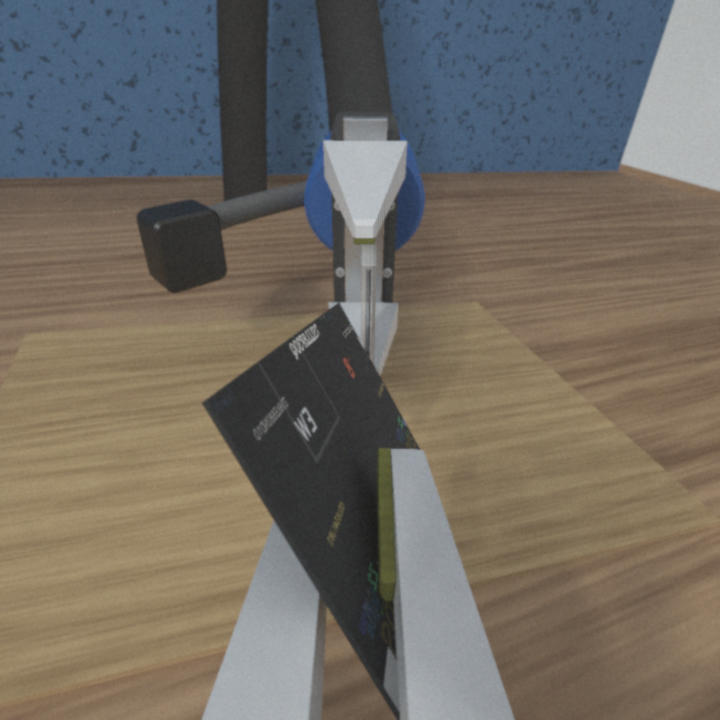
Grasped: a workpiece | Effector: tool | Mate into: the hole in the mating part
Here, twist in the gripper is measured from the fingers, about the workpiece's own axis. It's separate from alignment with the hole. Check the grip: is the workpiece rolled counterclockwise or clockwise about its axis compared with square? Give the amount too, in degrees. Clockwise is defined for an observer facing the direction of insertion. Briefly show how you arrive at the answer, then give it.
Across its leading end, its midline runs from [340, 307] to [425, 462]
Square in the fingers, that would run from [386, 296] to [382, 469]
So it's rolled about 30° counterclockwise
So: 30 degrees counterclockwise
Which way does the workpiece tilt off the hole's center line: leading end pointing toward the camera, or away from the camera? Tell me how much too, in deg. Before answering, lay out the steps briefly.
Leading end at [384, 386]
50 mm back along its center line: [359, 462]
If it were straight, that would be at [391, 535]
The difference has a component of 59.3 px toward the camera
At about 3.41 px/mm, that's 59.3 / 3.41 = 17.4 mm
Its back end leans asin(17.4 / 50) = 20° that way, so its leading end points away from the camera
So: 20 degrees away
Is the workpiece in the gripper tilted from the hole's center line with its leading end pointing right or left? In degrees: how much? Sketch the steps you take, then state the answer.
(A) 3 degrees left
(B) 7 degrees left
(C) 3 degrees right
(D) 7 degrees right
Leading end at [384, 386]
50 mm back along its center line: [359, 462]
If it were straight, that would be at [391, 535]
The difference has a component of 29.6 px left
At about 5.08 px/mm, that's 29.6 / 5.08 = 5.8 mm
Its back end leans asin(5.8 / 50) = 7° that way, so its leading end points right
So: D
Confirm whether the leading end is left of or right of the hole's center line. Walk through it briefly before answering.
Leading end at [384, 386], hole at [367, 345]
Gap along the axis ≈ 28.5 mm
Pushed straight in, it lands at [381, 334]
Its miss has a component of 14.5 px right
Scale that way ≈ 3.01 px/mm
Offset = 14.5 / 3.01 = 4.8 mm
So: Right
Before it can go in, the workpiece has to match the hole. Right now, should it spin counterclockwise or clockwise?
clockwise
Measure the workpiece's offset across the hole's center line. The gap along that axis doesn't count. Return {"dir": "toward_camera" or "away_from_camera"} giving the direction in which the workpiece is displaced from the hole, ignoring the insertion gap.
{"dir": "toward_camera"}
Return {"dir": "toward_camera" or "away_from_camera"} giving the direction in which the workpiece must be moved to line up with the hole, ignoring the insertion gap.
{"dir": "away_from_camera"}
